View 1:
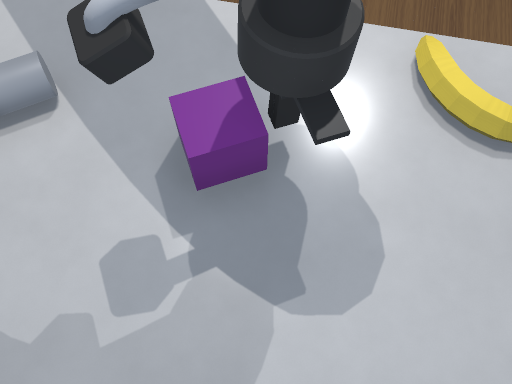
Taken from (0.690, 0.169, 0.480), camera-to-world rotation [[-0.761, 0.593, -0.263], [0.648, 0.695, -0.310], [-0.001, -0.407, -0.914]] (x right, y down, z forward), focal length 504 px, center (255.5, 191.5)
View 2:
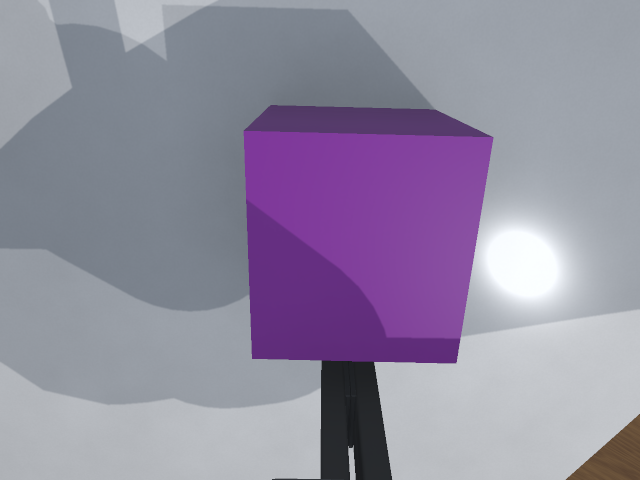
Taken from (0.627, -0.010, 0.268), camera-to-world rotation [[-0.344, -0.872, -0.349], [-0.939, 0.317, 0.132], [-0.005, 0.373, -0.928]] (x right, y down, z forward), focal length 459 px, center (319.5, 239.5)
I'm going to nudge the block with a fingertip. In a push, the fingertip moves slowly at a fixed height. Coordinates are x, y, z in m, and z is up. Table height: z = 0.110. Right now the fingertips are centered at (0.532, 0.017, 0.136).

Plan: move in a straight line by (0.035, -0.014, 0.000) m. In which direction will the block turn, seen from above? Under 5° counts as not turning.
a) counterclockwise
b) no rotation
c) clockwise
b
